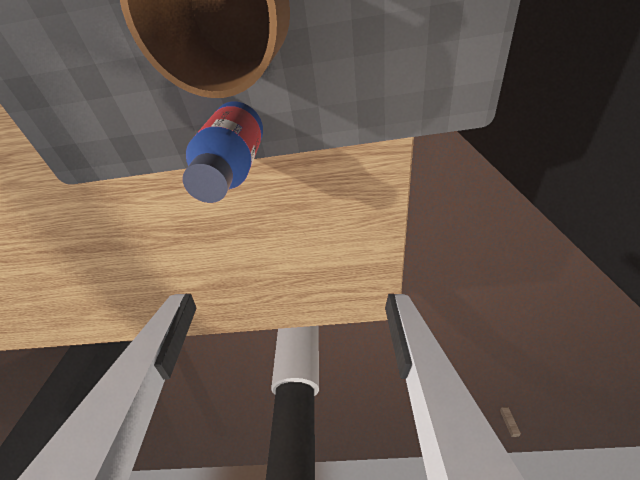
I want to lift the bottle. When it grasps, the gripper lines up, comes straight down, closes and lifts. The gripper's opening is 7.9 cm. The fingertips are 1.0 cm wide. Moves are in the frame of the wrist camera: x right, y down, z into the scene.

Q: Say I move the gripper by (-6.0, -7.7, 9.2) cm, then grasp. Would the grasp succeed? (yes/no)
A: yes

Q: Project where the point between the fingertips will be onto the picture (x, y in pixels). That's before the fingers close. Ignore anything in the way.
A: (219, 167)

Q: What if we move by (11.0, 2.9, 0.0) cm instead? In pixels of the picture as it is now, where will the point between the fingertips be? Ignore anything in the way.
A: (558, 371)

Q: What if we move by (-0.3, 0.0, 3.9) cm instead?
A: (292, 285)
